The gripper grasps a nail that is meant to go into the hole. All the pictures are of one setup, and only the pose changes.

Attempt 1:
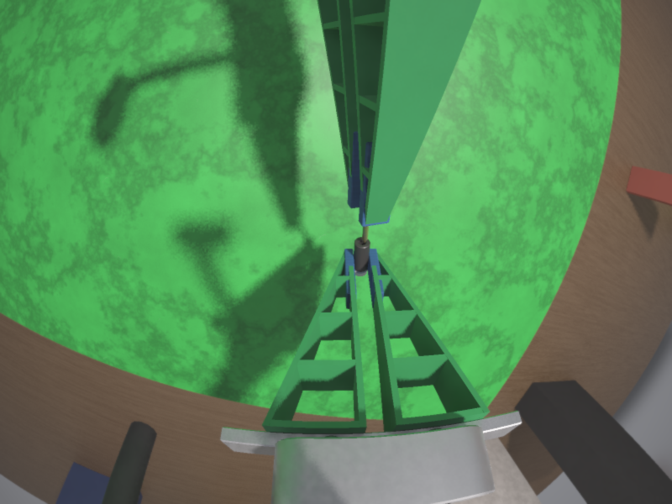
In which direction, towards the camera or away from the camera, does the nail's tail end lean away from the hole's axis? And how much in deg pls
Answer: Towards, 15°
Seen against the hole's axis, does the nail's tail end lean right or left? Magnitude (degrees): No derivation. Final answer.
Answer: 0°
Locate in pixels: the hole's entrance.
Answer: [362, 241]

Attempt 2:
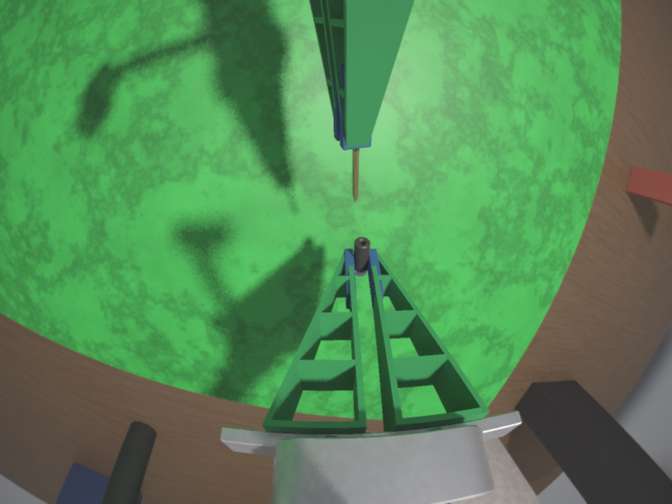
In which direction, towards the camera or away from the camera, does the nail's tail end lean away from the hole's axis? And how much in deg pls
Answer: Away, 3°
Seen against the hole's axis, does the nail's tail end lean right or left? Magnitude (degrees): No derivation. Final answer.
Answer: Left, 2°
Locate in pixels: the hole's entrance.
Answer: [362, 241]

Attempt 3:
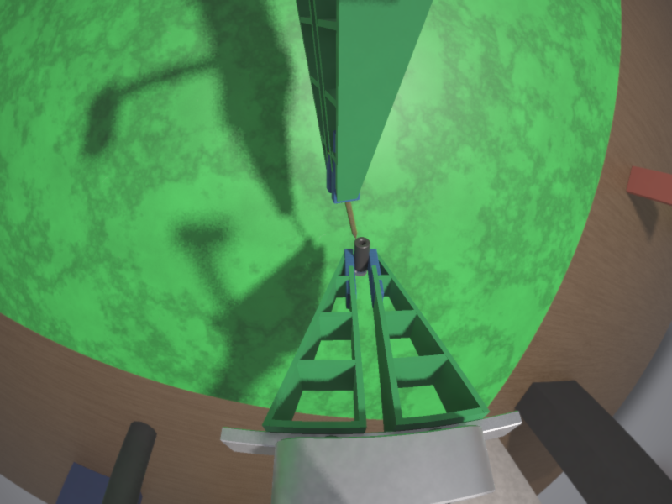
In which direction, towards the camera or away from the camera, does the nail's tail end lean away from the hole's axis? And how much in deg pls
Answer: Towards, 3°
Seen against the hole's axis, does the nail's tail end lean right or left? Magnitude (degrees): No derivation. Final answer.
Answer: Left, 11°
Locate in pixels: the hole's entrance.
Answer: [362, 241]

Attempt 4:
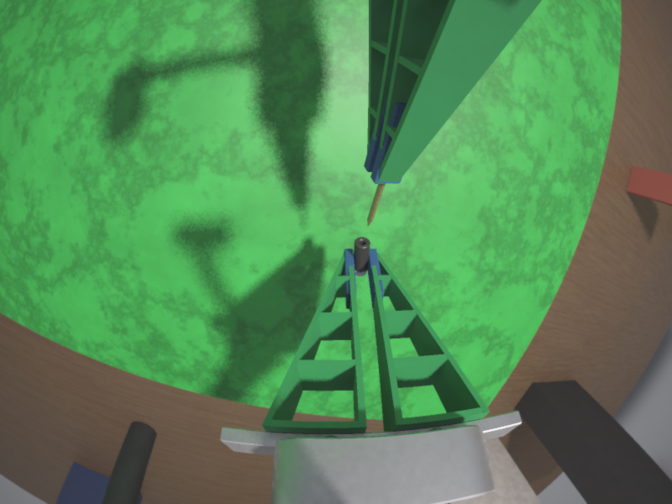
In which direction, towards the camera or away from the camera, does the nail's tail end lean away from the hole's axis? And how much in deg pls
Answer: Towards, 1°
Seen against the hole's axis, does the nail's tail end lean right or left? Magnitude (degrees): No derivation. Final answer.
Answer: Right, 10°
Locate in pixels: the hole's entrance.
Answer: [362, 241]

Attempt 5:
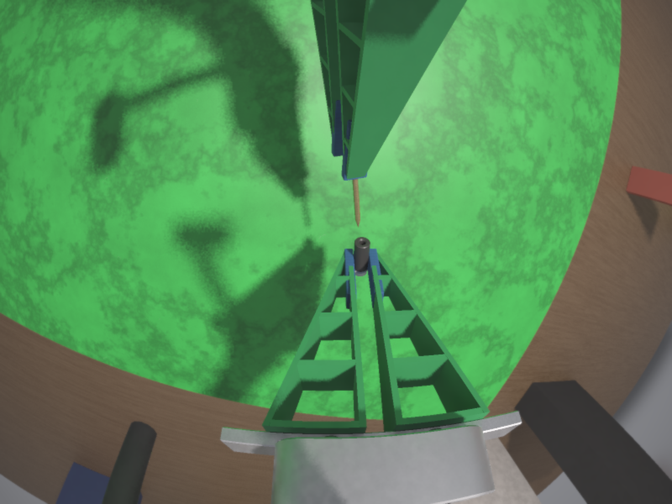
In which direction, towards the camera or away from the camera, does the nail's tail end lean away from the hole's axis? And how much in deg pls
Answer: Away, 20°
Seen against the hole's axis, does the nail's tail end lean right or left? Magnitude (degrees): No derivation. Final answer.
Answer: Left, 7°
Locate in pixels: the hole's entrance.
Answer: [362, 241]

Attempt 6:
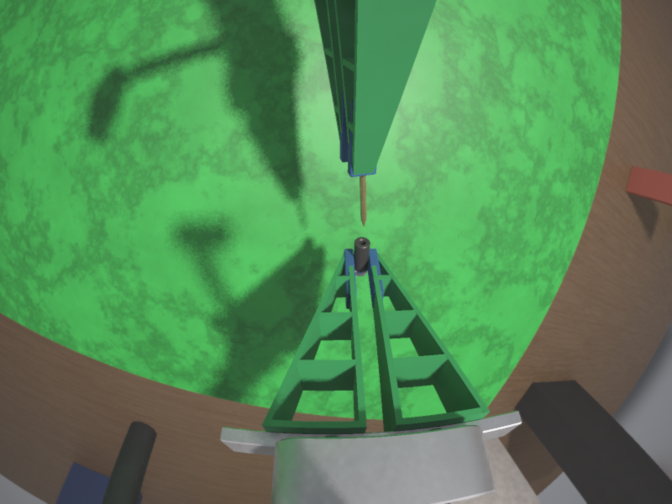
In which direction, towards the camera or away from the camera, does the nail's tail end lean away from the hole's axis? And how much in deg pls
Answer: Away, 11°
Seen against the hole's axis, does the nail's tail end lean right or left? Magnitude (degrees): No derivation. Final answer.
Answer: Left, 5°
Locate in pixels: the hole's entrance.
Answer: [362, 241]

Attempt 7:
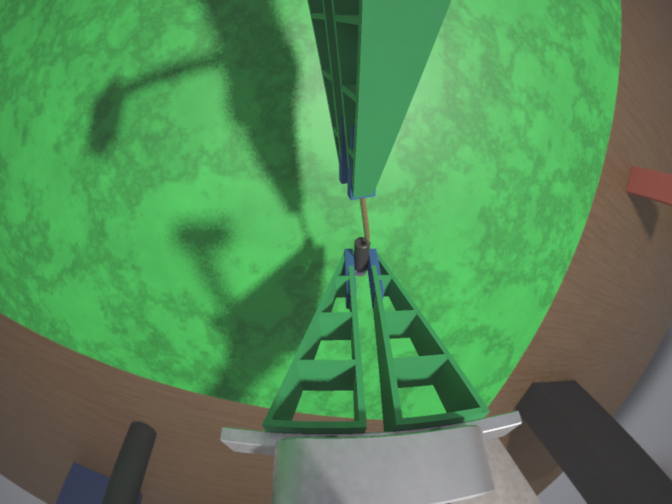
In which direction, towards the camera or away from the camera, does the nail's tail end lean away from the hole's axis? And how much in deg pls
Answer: Away, 8°
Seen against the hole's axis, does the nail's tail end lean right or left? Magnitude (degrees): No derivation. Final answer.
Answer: Left, 10°
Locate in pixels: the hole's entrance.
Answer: [362, 241]

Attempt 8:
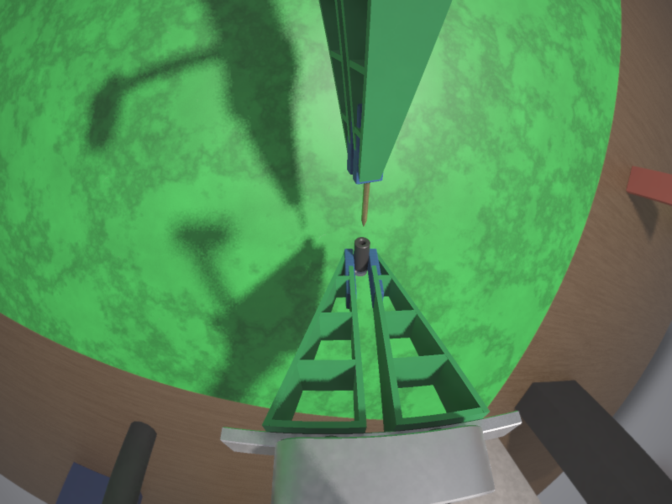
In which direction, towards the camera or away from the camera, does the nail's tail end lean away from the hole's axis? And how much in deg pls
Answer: 0°
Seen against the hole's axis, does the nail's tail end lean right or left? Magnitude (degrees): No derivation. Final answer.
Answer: 0°
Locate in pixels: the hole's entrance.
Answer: [362, 241]
